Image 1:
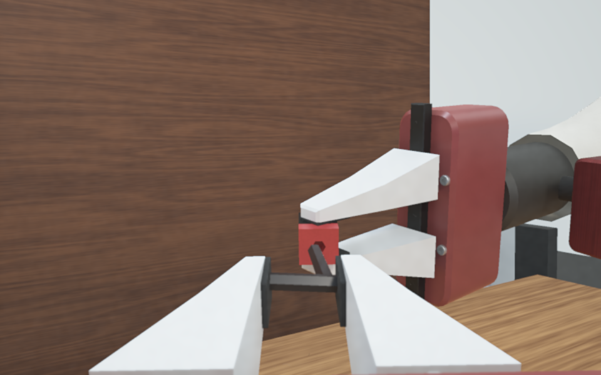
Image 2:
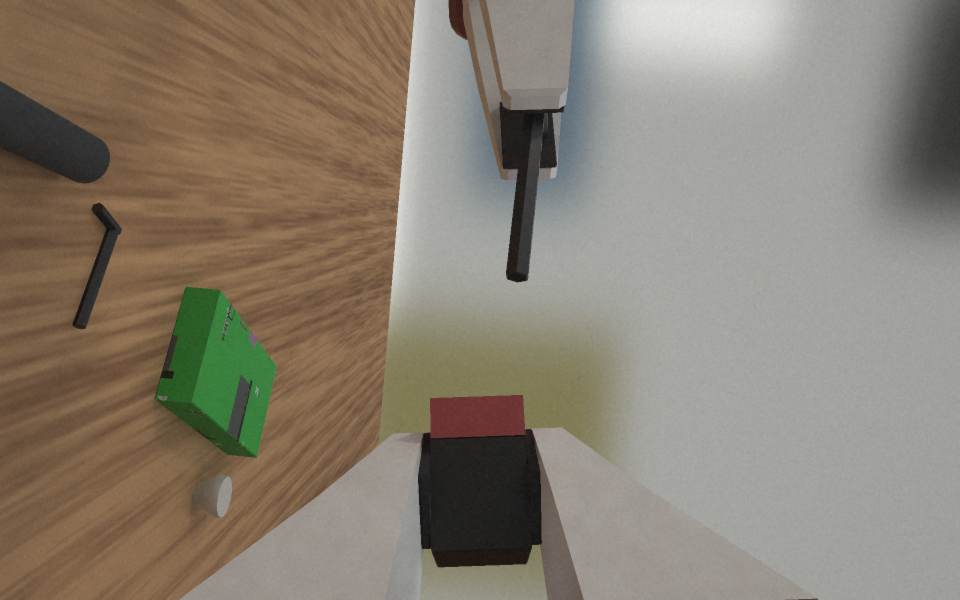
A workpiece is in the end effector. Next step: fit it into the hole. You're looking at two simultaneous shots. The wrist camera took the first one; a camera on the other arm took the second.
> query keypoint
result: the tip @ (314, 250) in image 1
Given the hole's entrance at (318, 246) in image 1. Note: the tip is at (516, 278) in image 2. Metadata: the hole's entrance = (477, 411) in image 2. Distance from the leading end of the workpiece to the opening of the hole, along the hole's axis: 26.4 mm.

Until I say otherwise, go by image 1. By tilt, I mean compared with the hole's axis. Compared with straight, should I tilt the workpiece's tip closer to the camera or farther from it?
Closer to the camera.
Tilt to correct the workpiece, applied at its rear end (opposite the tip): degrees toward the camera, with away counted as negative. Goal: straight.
-8°
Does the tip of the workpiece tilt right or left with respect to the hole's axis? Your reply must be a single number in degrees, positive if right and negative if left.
-4
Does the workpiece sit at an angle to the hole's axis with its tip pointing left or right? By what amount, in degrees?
4° left
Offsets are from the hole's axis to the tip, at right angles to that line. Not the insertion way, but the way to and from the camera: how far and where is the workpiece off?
8 mm too close to the camera
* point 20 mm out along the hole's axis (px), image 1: (320, 266)
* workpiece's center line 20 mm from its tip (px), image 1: (319, 263)
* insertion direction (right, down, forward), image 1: [0.00, -0.22, 0.98]
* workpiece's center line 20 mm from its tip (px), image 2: (526, 185)
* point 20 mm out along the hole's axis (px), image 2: (473, 305)
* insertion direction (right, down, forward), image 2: [0.03, 0.90, -0.44]
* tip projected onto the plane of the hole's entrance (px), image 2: (525, 414)
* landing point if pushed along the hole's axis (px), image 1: (312, 227)
